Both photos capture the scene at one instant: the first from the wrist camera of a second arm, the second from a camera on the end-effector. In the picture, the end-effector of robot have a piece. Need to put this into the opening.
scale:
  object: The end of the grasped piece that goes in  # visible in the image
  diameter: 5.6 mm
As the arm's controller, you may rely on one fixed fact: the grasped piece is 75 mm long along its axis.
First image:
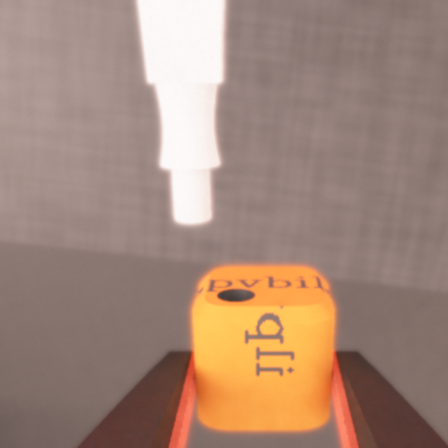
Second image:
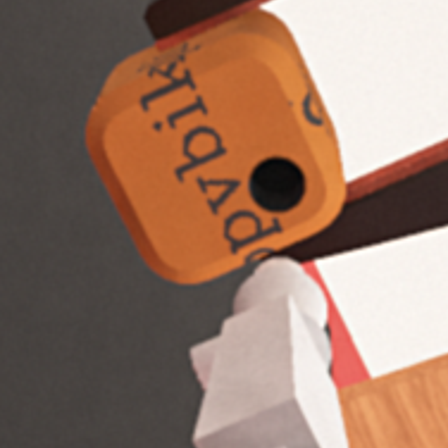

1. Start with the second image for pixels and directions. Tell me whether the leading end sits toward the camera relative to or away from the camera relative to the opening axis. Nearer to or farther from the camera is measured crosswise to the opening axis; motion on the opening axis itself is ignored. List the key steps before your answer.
The second image: leading end at [279, 284], opening at [277, 185]
The first image: leading end at [193, 219], opening at [236, 295]
Let g be the gap along the axis, d the offset away from the second image's camera, and s the offset to the right in the second image
s ≈ 0.1 mm
In the second image it looks 9.7 mm out along the axis: 0.25 g + 0.97 d = 9.7
In the first image it looks 11.8 mm out along the axis: 0.93 g + 0.16 d - 0.32 s = 11.8
Solving: g = 11.5 mm, d = 7.0 mm
Final answer: Away
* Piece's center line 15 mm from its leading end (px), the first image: [188, 115]
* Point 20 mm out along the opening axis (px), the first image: [233, 164]
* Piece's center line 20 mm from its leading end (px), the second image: [280, 356]
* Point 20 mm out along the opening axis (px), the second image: [277, 240]
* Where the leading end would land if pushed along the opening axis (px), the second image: [279, 250]
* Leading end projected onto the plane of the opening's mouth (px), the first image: [196, 289]

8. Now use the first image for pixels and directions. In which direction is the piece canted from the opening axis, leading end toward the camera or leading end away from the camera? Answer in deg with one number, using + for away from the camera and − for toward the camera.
0
